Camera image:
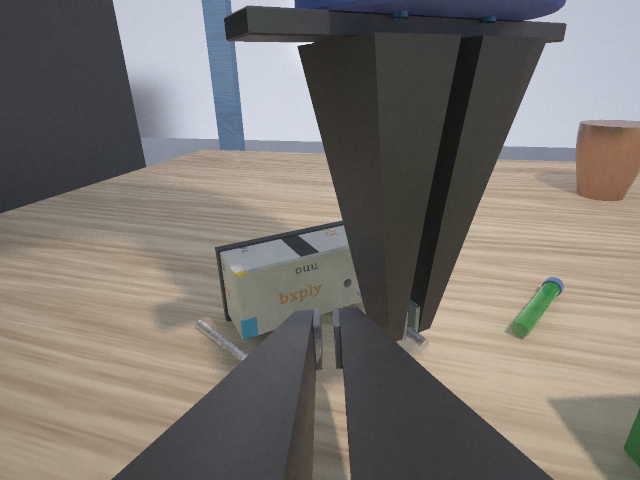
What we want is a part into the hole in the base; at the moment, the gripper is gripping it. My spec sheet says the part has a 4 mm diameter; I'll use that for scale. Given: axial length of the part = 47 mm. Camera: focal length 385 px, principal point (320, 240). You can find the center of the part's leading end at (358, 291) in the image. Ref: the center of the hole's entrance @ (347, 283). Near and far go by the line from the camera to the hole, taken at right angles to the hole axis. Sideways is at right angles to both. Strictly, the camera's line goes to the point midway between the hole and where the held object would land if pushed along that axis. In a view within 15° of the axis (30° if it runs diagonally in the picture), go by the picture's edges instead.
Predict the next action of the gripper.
It's lined up and straight, so guide it straight in.
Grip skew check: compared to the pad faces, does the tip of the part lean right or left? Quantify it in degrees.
0°
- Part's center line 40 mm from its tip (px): (412, 334)
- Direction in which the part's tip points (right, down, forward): [-0.47, -0.34, 0.82]
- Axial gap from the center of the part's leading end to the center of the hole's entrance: 9.8 mm
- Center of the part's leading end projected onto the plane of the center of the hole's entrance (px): (348, 282)
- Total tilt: 0°
